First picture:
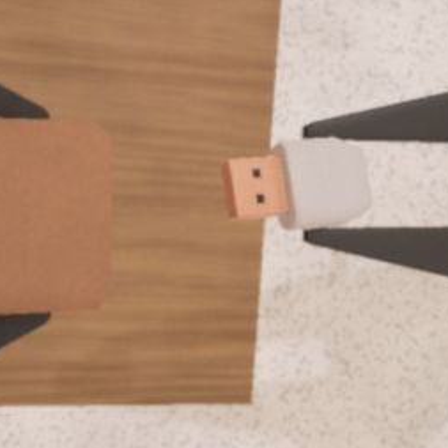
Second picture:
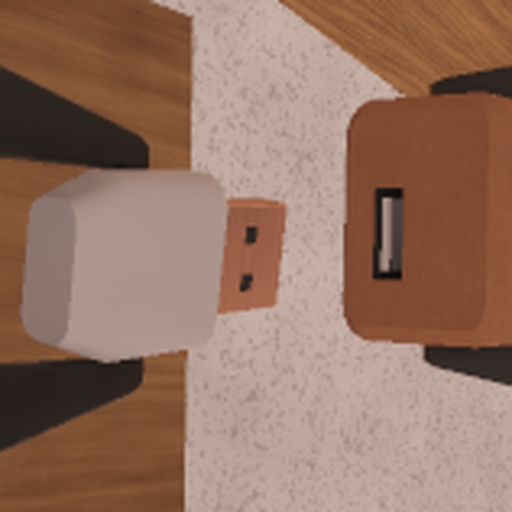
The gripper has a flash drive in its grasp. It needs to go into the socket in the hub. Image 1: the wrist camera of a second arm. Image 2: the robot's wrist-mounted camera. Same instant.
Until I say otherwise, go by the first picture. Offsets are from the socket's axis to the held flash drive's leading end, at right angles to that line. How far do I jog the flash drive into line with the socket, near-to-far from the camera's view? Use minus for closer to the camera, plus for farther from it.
+2 mm

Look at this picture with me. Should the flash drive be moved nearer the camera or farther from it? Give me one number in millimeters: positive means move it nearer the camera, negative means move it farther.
-2 mm

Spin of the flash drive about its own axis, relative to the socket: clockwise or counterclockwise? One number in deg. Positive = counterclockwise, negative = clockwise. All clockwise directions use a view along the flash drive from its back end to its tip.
-11

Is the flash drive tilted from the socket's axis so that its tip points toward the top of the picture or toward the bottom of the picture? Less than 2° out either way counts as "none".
down

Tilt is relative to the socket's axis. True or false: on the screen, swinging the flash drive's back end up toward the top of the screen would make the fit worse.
True

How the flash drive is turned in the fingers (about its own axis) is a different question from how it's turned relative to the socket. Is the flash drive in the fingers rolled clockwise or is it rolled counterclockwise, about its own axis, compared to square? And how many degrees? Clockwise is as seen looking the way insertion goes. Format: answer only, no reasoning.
11° clockwise

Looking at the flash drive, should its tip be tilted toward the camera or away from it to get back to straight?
away

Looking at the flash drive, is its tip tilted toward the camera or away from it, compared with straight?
toward

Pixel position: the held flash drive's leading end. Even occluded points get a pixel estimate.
(228, 190)

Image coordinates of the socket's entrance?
(97, 205)

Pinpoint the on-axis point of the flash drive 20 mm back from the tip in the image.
(315, 183)

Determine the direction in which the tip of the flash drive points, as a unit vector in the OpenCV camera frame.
[-0.93, 0.09, -0.35]

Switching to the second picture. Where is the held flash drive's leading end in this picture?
(268, 251)

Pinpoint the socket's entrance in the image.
(388, 234)

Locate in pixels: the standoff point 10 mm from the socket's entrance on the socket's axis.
(342, 231)

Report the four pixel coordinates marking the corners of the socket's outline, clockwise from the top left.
(374, 188), (404, 187), (401, 280), (372, 279)

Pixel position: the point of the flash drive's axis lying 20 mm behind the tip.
(136, 263)

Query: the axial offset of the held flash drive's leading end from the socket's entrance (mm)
26

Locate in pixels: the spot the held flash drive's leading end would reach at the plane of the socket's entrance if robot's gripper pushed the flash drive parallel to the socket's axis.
(398, 256)

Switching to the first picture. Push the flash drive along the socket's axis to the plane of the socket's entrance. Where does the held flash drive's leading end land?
(98, 189)

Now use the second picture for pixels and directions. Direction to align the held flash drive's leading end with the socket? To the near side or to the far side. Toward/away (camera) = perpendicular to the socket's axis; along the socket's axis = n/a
far side
